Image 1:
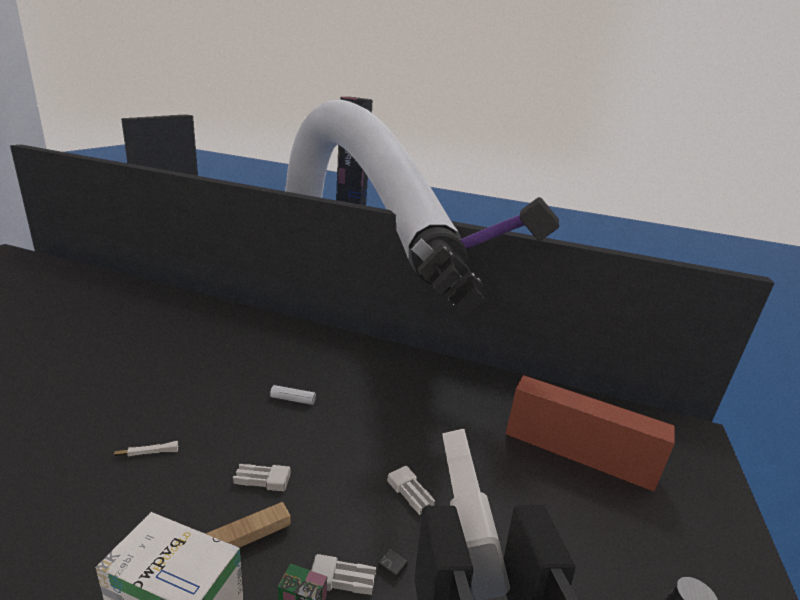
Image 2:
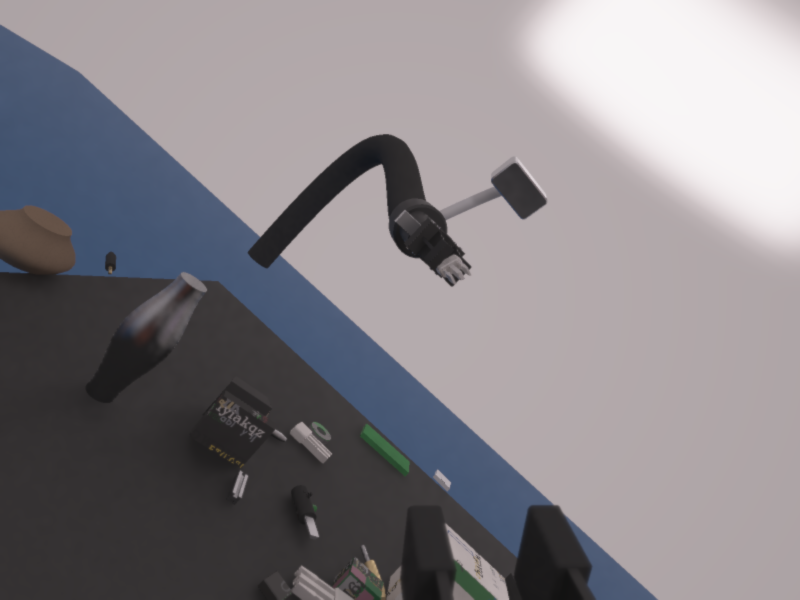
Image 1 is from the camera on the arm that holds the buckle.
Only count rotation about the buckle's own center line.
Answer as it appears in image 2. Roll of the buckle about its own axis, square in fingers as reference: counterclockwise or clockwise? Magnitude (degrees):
Clockwise, 19 degrees
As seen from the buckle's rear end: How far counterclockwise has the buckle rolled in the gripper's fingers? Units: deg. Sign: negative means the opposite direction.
19
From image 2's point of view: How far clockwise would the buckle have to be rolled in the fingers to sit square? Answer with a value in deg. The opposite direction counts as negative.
-19
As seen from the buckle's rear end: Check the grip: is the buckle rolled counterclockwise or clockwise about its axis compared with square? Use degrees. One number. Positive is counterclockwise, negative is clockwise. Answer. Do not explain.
19
